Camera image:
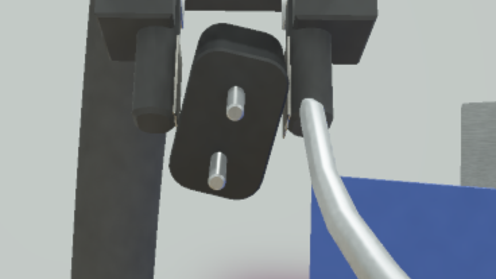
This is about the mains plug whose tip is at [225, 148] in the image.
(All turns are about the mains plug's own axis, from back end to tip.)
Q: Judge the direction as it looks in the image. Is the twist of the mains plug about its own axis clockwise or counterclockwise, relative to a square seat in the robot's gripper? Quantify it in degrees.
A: 13 degrees clockwise
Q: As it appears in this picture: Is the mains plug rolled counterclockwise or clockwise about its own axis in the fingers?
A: Clockwise
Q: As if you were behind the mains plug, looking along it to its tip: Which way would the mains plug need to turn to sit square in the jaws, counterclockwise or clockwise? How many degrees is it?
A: 13 degrees clockwise
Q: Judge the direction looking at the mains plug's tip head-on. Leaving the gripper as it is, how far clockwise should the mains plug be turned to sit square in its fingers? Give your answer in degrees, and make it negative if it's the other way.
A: -13
